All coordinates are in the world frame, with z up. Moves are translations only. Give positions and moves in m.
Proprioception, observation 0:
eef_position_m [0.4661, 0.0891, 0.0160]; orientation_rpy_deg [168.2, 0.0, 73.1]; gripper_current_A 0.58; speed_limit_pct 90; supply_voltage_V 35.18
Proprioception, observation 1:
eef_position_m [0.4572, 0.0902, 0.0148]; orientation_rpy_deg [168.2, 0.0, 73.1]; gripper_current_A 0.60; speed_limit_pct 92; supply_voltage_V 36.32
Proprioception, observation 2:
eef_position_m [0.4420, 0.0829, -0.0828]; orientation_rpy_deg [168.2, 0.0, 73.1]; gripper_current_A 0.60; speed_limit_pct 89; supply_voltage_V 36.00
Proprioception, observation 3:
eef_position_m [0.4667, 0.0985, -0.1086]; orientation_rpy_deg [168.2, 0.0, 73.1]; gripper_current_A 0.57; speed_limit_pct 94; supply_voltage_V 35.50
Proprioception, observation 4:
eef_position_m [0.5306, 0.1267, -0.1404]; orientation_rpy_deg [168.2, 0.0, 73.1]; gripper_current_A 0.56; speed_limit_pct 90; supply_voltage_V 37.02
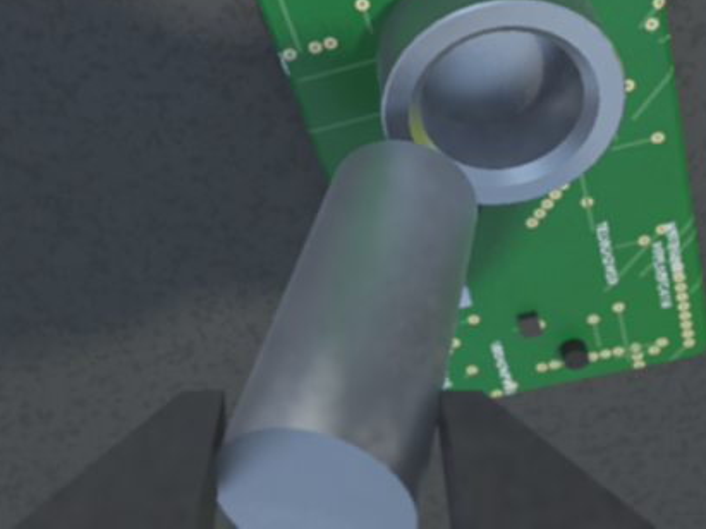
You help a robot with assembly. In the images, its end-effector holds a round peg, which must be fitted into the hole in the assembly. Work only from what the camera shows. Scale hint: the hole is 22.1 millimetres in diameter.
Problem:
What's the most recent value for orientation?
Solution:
[168.2, 0.0, 73.1]
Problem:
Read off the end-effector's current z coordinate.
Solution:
-0.1404 m
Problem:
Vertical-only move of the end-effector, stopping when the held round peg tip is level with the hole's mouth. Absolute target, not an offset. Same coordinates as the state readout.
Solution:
[0.5306, 0.1267, -0.1446]
